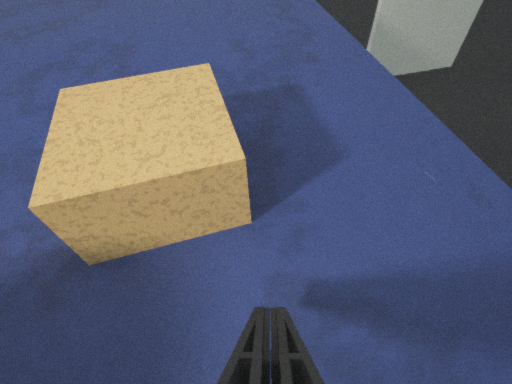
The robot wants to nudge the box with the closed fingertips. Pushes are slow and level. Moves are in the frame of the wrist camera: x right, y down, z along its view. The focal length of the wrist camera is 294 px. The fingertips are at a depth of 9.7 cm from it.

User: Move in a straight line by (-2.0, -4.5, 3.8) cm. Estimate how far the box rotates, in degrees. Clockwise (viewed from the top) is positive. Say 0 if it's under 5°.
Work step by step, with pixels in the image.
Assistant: The push goes from (270, 317) to (223, 183).
In the image, it goes mostly up.
The center of mass is at (154, 155). Projected to the push's height, it's at (157, 162).
The push's line passes right of the center of mass.
Pushing up, right of the center of mass, turns it counterclockwise.
Answer: -11
